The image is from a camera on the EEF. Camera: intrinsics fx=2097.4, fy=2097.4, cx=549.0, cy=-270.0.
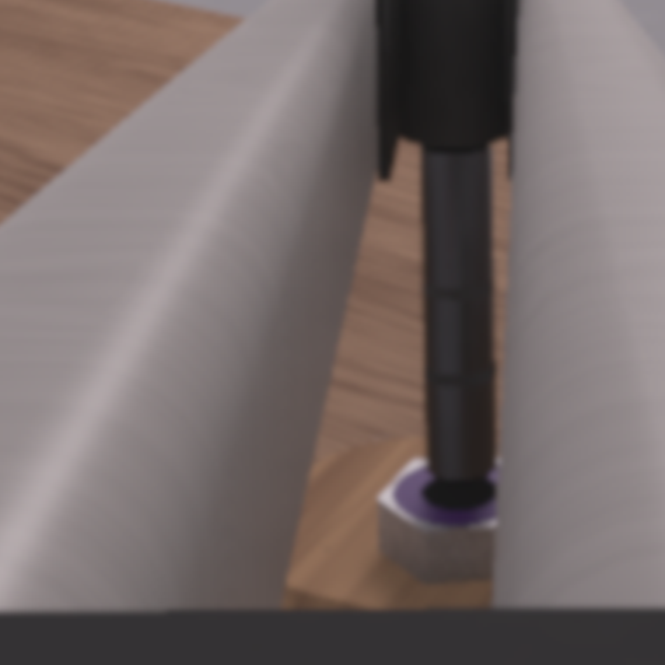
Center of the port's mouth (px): x=459, y=491
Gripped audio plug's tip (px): x=461, y=476
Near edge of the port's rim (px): x=460, y=511
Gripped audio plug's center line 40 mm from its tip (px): x=453, y=20
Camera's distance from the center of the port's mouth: 19.5 cm
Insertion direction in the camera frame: [0.01, 0.99, 0.14]
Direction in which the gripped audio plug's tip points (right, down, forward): [0.02, 1.00, 0.03]
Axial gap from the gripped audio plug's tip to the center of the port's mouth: 1.5 mm
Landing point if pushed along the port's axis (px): x=461, y=492
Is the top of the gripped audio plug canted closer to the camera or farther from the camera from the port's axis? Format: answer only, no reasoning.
Farther
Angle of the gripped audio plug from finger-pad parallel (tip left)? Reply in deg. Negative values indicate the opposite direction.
-0.5
